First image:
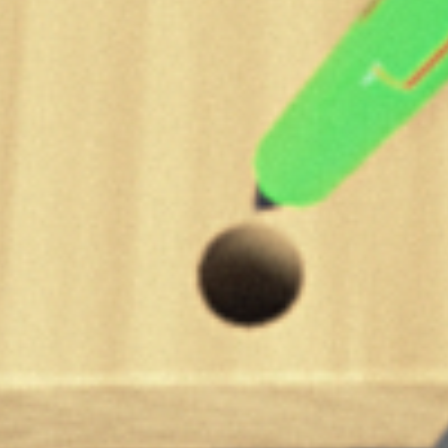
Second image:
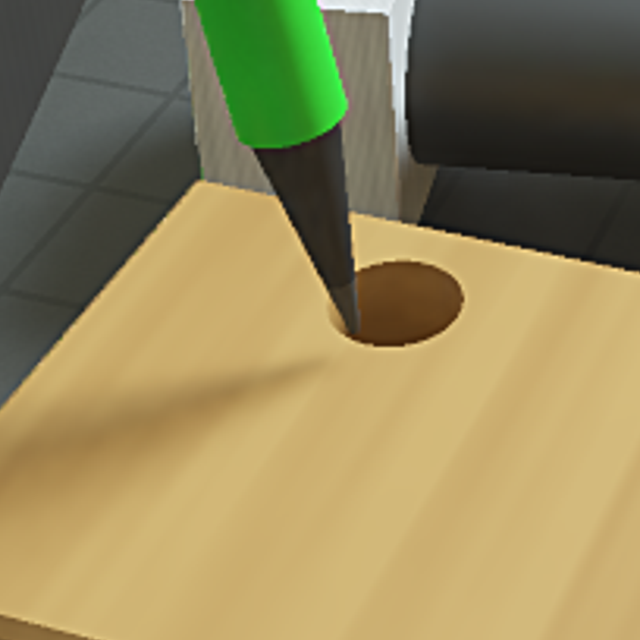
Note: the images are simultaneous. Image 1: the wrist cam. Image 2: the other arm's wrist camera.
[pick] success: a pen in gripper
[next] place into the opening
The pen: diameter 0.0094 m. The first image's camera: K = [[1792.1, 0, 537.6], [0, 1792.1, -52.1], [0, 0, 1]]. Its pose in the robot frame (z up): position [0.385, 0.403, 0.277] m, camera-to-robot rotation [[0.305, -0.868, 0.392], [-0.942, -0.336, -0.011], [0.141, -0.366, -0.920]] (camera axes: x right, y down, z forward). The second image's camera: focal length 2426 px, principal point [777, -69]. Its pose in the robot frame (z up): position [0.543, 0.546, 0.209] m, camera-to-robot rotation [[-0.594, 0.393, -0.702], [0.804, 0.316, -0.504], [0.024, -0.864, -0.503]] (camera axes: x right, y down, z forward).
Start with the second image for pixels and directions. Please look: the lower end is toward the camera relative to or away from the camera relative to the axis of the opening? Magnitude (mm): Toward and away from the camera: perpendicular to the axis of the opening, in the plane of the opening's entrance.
toward, 6.1 mm

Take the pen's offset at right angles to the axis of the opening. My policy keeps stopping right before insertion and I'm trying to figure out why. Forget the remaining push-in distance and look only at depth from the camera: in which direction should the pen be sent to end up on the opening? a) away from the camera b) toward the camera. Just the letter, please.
a

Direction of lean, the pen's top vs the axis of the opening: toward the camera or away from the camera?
away

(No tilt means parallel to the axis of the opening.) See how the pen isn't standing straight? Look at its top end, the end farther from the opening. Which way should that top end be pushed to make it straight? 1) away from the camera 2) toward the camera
2

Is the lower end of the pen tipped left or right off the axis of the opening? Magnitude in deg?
right, 10 degrees

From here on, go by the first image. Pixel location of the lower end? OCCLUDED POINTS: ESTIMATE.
[256, 208]

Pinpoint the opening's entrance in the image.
[250, 274]

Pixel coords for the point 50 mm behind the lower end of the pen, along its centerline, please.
[368, 87]

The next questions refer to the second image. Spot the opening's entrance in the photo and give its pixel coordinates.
[395, 302]

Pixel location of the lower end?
[354, 330]

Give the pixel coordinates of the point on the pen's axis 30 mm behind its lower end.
[264, 30]

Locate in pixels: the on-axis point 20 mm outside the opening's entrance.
[382, 117]

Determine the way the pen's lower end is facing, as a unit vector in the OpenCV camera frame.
[0.17, 0.88, 0.44]

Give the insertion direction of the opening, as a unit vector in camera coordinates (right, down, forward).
[-0.02, 0.86, 0.50]

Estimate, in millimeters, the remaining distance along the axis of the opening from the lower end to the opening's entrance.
2.3 mm

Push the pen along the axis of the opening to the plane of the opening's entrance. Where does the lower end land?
[356, 351]

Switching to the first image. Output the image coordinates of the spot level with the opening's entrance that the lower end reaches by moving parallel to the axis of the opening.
[256, 213]
